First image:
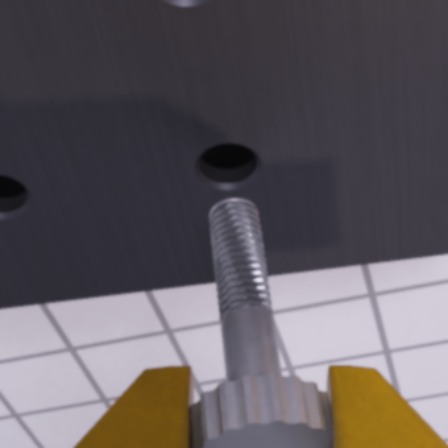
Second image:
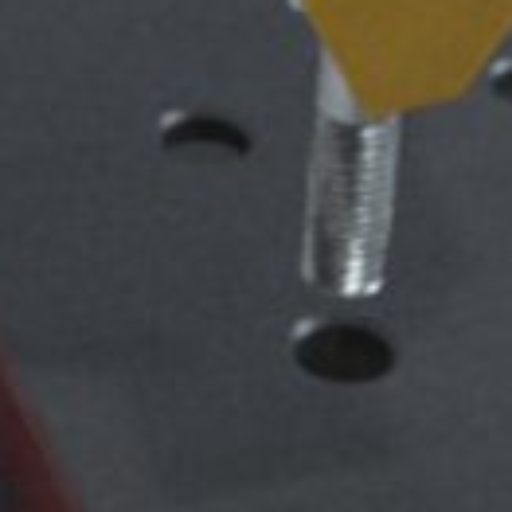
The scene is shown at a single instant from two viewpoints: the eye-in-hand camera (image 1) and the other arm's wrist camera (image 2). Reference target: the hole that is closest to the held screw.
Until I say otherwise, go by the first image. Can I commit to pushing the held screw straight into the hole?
No. Swing the held screw's tail end 3° left, pivoting on its tip. Move the held screw 1 mm to the near side. Then guide it straight in.
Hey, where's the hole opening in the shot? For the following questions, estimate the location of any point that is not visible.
(228, 167)
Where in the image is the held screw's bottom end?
(233, 212)
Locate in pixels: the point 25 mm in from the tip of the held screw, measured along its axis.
(257, 403)
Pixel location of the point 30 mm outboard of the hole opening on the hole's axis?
(239, 382)
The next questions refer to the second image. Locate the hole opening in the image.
(344, 347)
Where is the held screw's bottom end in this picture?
(342, 274)
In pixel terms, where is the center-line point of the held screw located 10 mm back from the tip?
(353, 161)
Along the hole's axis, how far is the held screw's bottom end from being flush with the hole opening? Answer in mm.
7 mm
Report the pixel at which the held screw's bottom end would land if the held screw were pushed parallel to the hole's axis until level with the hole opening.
(335, 351)
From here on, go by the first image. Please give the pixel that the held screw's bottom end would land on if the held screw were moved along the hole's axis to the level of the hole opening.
(230, 170)
